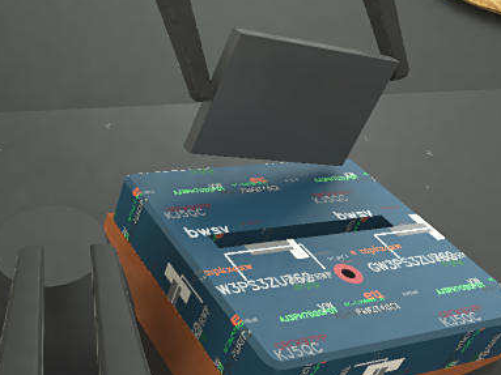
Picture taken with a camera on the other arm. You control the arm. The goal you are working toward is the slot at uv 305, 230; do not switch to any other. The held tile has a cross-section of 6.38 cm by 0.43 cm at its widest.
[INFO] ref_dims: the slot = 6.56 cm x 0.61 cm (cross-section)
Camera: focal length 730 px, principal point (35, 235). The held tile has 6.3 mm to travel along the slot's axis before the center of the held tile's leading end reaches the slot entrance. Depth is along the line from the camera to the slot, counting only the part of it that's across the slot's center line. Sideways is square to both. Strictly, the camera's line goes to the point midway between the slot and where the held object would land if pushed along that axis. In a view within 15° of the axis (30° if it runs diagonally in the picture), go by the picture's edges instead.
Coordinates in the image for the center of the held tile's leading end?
(266, 157)
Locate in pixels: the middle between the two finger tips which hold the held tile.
(306, 88)
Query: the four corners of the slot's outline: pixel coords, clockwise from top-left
(207, 234), (381, 214), (394, 226), (218, 248)
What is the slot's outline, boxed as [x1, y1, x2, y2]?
[207, 214, 394, 248]
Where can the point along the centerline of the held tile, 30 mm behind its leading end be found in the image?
(309, 69)
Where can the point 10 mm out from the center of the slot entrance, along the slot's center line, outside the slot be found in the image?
(319, 203)
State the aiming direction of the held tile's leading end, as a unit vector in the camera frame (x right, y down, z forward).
[-0.26, 0.82, 0.50]
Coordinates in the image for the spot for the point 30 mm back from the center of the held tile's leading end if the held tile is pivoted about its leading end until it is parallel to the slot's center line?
(302, 71)
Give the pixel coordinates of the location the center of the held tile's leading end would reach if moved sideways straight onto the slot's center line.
(313, 213)
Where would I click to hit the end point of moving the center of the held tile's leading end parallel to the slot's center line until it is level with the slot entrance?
(259, 173)
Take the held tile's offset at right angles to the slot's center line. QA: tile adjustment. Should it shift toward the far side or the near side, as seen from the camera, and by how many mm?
Near side, 22.7 mm
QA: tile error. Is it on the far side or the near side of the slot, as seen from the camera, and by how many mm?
Far side, 22.7 mm
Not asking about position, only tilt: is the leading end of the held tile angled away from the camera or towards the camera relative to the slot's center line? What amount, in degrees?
Towards, 8°
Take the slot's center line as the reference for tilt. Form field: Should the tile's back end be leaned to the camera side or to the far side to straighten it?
The back end should be leaned 8° to the camera side.
